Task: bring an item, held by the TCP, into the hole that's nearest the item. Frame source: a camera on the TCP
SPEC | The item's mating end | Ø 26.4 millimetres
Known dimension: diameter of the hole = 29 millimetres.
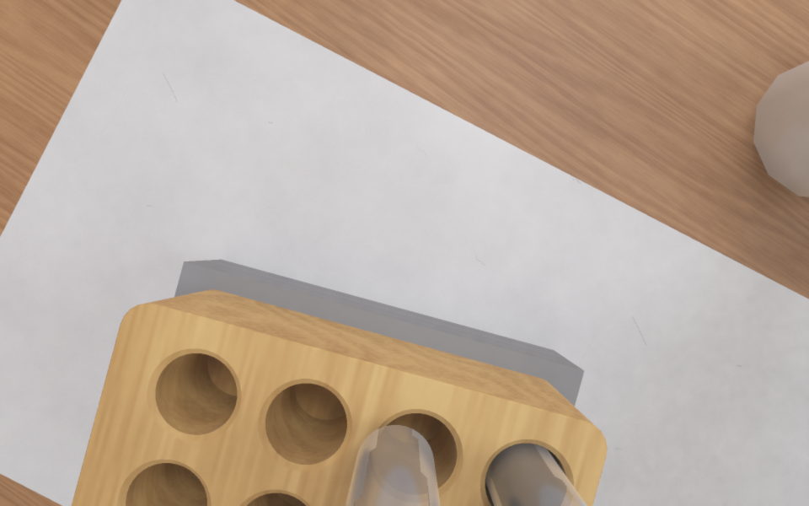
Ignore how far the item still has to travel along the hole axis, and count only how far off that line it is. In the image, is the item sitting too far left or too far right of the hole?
Left
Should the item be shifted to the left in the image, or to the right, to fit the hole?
It should be shifted to the right.
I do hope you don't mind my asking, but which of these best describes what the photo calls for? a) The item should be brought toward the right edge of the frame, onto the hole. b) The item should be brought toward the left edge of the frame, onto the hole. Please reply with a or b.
a
